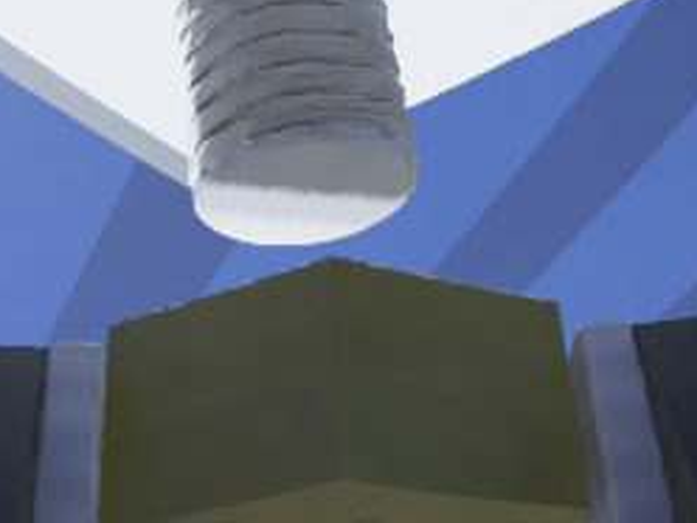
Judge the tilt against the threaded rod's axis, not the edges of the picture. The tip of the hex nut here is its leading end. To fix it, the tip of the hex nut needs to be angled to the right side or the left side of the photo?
It needs to be angled to the left side.
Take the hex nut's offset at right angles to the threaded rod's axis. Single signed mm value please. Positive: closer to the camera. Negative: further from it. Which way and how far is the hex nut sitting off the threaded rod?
2.1
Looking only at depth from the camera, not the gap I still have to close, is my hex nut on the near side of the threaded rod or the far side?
It's on the near side.
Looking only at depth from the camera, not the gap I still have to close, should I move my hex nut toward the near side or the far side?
Toward the far side.
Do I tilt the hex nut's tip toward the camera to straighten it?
Yes.
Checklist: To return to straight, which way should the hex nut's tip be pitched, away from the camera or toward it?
The tip should be pitched 5° toward the camera.
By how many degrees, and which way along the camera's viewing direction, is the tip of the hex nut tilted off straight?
5° away from the camera
